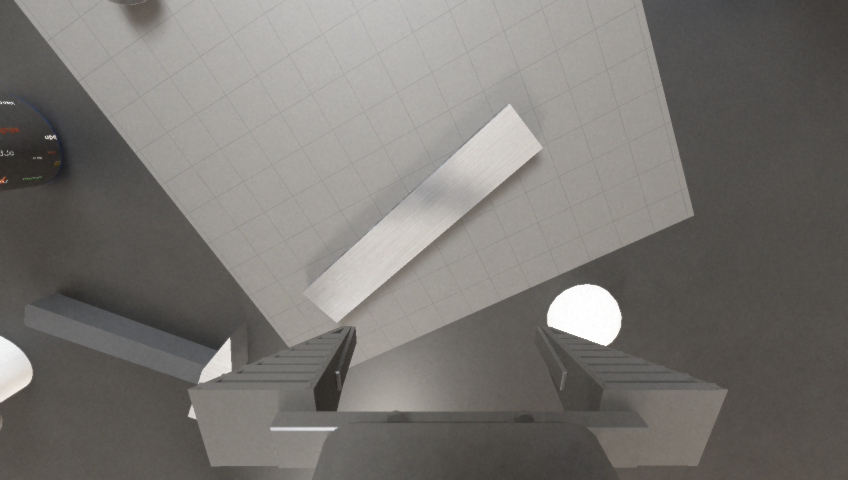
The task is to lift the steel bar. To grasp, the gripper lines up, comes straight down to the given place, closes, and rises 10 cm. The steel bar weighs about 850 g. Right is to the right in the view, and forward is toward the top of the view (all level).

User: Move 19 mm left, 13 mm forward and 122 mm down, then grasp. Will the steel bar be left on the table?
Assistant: Yes.
